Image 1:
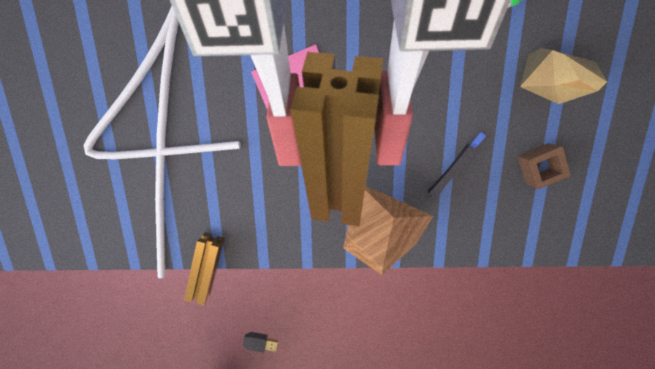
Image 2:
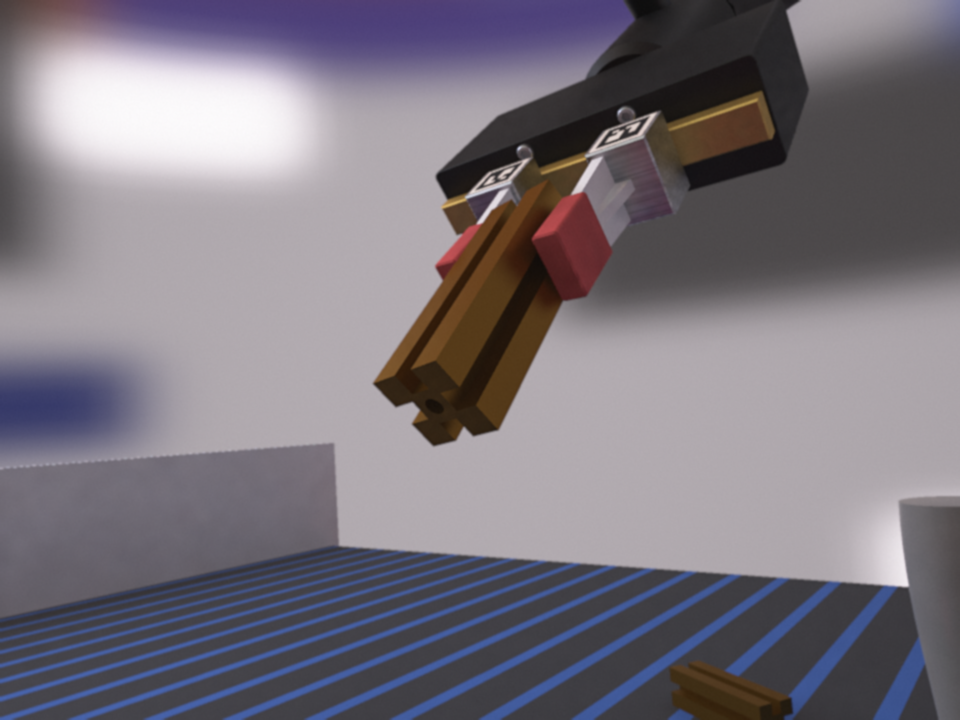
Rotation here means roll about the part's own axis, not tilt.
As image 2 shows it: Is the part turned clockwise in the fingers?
no
